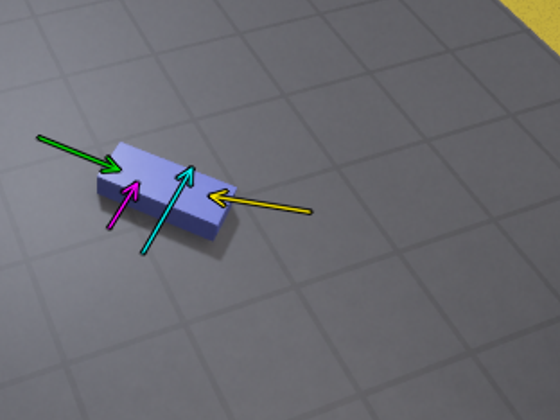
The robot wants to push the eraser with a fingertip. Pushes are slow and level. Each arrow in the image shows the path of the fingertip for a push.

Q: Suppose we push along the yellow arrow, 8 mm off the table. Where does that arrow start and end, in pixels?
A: From (310, 212) to (211, 196)

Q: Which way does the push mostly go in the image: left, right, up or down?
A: left

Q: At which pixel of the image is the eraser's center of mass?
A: (165, 190)

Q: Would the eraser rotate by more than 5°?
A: No.
